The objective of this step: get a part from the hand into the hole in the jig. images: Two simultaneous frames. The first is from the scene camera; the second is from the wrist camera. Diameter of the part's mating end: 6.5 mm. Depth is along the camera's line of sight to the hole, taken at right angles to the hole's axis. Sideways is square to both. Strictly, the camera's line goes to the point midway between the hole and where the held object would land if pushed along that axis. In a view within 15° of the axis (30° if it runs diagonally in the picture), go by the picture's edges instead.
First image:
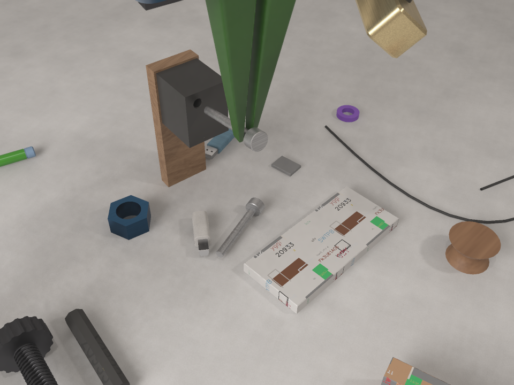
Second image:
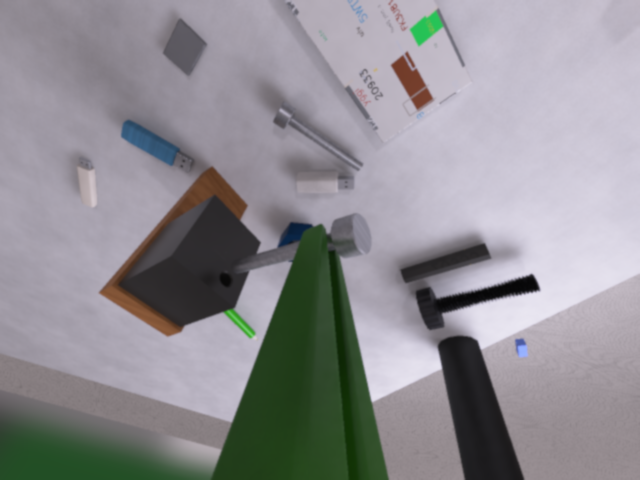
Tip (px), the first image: (207, 110)
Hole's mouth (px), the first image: (198, 103)
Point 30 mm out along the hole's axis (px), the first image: (221, 122)
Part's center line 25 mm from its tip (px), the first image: (226, 121)
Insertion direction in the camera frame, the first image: [-0.62, -0.55, 0.57]
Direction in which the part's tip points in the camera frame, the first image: [-0.59, -0.42, 0.69]
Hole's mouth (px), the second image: (226, 279)
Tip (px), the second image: (237, 266)
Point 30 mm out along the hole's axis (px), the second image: (274, 258)
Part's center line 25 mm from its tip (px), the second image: (276, 256)
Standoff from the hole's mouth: 8.7 mm
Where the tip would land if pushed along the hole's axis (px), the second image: (224, 272)
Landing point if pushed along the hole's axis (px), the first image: (201, 104)
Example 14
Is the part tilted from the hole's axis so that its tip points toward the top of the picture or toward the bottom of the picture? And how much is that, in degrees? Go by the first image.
5 degrees down
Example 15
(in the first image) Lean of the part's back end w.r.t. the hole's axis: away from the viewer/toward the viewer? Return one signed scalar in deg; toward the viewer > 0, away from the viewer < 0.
9
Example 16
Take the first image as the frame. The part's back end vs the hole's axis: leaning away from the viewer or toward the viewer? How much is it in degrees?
9 degrees toward
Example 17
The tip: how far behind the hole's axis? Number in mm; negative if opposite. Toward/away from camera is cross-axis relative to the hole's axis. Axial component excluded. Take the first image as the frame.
3.4
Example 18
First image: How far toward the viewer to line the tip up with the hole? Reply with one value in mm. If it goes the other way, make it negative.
3.4
